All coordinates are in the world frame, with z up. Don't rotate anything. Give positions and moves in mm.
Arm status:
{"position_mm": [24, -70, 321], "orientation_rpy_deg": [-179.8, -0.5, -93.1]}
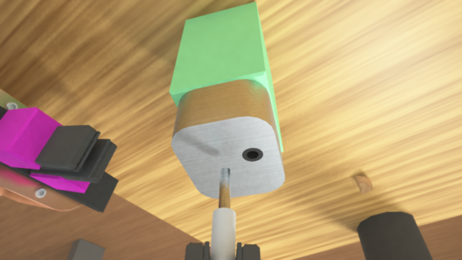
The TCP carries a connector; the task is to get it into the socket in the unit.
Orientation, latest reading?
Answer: [-179.8, -0.5, -93.1]
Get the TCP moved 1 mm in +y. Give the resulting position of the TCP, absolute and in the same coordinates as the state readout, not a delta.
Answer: [24, -69, 321]
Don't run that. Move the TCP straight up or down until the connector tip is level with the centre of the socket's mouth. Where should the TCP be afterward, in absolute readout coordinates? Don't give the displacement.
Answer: [24, -70, 316]
